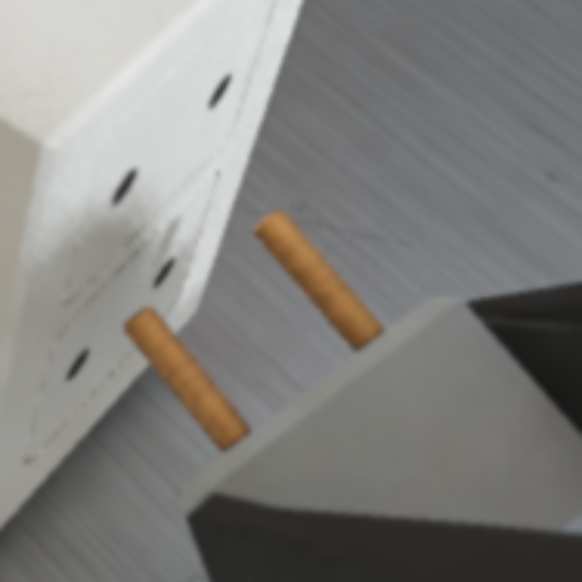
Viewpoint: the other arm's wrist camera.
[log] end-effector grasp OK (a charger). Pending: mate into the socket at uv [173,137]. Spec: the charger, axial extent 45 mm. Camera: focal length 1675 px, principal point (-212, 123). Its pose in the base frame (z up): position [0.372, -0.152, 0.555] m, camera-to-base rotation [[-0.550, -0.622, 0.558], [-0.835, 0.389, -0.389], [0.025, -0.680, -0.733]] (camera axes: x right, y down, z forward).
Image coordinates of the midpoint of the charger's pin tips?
(200, 266)
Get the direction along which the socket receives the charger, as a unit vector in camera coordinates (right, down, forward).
[-0.75, -0.50, 0.44]
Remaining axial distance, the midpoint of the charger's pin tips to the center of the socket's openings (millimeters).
7.3 mm
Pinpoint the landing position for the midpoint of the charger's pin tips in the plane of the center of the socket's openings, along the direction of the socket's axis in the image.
(147, 233)
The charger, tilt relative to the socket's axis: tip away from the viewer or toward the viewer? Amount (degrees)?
Toward, 5 degrees
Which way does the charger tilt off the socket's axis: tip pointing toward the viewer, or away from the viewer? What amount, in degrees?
Toward, 5 degrees
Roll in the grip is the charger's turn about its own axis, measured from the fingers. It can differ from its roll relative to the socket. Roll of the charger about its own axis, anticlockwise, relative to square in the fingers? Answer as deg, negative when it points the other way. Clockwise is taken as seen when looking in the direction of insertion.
21
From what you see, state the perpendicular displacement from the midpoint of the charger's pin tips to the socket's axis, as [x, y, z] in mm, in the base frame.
[-0.1, 0.3, 16.7]
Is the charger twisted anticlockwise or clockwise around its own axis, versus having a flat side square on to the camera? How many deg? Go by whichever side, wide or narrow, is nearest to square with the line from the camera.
Clockwise, 15 degrees
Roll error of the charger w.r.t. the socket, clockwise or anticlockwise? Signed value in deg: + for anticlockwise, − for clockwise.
21
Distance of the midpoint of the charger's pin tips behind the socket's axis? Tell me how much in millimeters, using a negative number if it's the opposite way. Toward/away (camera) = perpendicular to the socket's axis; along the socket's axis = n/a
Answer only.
12.9
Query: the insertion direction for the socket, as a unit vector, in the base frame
[0.97, 0.26, 0.00]
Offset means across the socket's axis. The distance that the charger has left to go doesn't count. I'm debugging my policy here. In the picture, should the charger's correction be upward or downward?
Upward
